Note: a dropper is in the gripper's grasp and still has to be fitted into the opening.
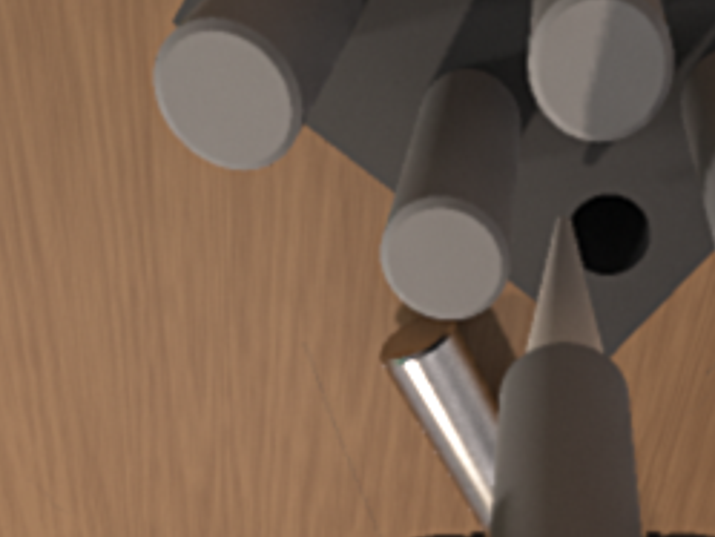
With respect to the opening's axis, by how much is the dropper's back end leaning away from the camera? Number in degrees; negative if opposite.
-0.1
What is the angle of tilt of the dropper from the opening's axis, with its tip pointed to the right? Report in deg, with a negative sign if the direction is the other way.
0.0
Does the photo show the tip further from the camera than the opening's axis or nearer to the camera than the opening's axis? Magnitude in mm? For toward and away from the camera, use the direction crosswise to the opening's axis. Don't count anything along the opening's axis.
7 mm nearer
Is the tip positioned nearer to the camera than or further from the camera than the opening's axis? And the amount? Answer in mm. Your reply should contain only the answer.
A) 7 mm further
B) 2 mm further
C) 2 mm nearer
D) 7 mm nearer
D
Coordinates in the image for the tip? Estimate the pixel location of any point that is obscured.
[563, 222]
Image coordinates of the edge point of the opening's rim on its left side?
[566, 237]
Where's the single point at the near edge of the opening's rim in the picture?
[607, 193]
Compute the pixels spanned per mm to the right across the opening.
5.9
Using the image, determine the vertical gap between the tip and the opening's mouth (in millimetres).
10
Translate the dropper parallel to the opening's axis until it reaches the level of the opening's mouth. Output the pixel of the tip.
[563, 197]
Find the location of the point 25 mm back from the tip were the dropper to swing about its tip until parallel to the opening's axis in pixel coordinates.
[564, 296]
